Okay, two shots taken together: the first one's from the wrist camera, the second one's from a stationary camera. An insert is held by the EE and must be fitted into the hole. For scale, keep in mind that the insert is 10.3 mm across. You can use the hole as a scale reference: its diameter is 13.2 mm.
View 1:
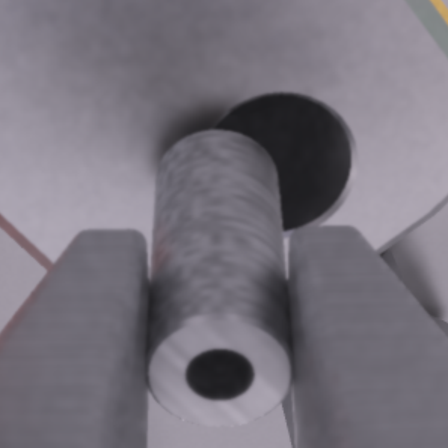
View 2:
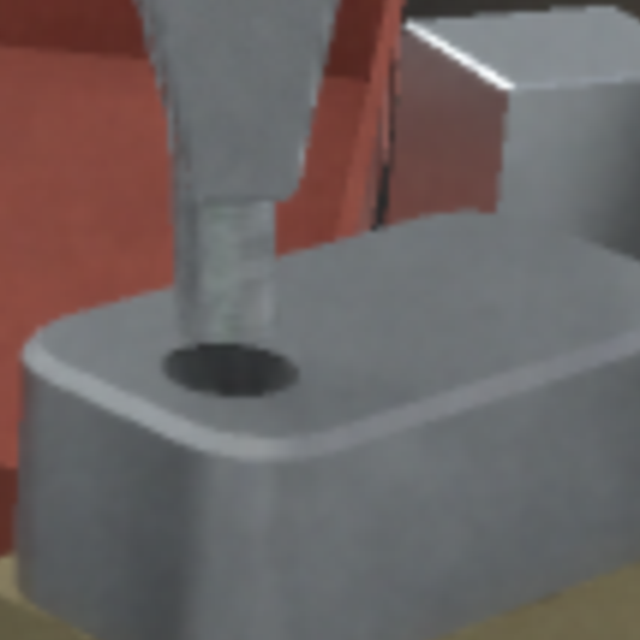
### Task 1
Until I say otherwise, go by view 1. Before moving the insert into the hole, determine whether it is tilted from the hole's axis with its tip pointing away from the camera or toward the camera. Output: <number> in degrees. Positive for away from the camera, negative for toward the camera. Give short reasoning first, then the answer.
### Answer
If it were straight, the insert would be seen about 28° from end-on
It's seen about 32° from end-on
Its rear end leans 32 - 28 = 4° away from the camera, so its tip points toward the camera
Answer: -4
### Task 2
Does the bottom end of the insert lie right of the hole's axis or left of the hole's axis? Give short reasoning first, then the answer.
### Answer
Tip at (216, 183), hole at (277, 168)
Gap along the axis ≈ 2.4 mm
Pushed straight in, it lands at (214, 170)
Its miss has a component of 61.5 px left
Scale that way ≈ 11.65 px/mm
Offset = 61.5 / 11.65 = 5.3 mm
Answer: Left
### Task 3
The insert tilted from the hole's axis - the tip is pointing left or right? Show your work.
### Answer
Tip at (216, 183)
20 mm back along its center line: (219, 333)
If it were straight, that would be at (245, 313)
The difference has a component of 31.3 px left
At about 14.13 px/mm, that's 31.3 / 14.13 = 2.2 mm
Its rear end leans asin(2.2 / 20) = 6° that way, so its tip points right
Answer: Right
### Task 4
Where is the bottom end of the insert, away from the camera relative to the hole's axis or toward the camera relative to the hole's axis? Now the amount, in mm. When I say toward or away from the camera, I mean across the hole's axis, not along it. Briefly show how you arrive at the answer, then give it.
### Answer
View 1: tip at (216, 183), hole at (277, 168)
View 2: tip at (226, 327), hole at (229, 369)
Let g be the gap along the axis, d the offset away from view 1's camera, and s the offset to the right in view 1
s ≈ -5.3 mm
In view 1 it looks -0.4 mm out along the axis: 0.47 g + 0.88 d + 0.05 s = -0.4
In view 2 it looks 4.2 mm out along the axis: 0.93 g - 0.13 d - 0.35 s = 4.2
Solving: g = 2.3 mm, d = -1.4 mm
Answer: Toward, 1.4 mm
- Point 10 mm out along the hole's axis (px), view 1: (295, 224)
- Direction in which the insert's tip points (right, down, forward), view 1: [-0.02, -0.61, 0.79]
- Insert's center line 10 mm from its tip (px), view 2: (223, 232)
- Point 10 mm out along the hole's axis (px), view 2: (235, 276)
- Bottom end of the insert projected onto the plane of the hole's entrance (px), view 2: (225, 349)
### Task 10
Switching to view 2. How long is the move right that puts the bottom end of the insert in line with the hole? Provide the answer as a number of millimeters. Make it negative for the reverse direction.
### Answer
0.6
